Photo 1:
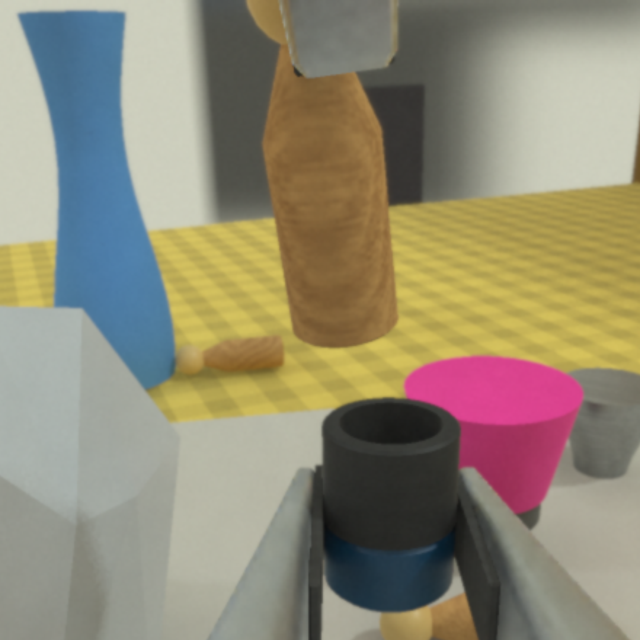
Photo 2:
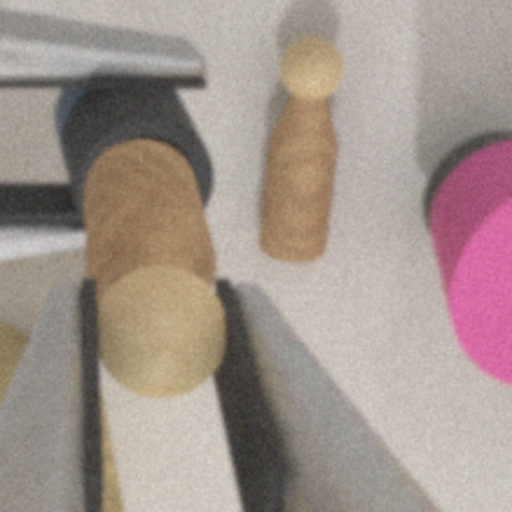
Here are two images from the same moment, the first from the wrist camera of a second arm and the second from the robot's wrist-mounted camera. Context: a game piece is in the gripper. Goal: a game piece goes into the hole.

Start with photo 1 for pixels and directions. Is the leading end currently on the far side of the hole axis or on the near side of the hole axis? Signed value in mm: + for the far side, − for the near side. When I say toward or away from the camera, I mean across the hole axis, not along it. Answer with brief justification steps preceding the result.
Photo 1: leading end at (345, 326), hole at (391, 422)
Photo 2: leading end at (140, 191), hole at (144, 185)
Let g be the gap along the axis, d the offset away from photo 1's camera, and s the offset to the right in photo 1
s ≈ -5.7 mm
In photo 1 it looks 11.4 mm out along the axis: 0.91 g + 0.4 d + 0.01 s = 11.4
In photo 2 it looks -0.7 mm across the axis (right is positive): 0.89 d - 0.45 s = -0.7
Solving: g = 14.2 mm, d = -3.7 mm
=> -3.7
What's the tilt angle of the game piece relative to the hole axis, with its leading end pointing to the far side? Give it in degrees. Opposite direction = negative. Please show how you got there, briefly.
If it were straight, the game piece would be seen about 73° from end-on
It's seen about 66° from end-on
Its back end leans 73 - 66 = 7° to the near side, so its leading end points to the far side
=> 7
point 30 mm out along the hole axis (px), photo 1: (395, 186)
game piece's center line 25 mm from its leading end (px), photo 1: (318, 109)
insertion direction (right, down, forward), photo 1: [0.01, 0.93, 0.37]
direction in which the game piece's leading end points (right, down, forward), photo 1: [0.12, 0.87, 0.48]
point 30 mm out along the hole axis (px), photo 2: (191, 308)
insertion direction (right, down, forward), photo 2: [-0.13, -0.42, 0.90]
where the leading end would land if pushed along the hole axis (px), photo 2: (121, 141)
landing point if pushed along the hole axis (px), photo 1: (346, 433)
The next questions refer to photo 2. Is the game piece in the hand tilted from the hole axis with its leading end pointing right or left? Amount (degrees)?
right, 4 degrees
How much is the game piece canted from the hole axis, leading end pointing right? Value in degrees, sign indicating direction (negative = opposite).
4
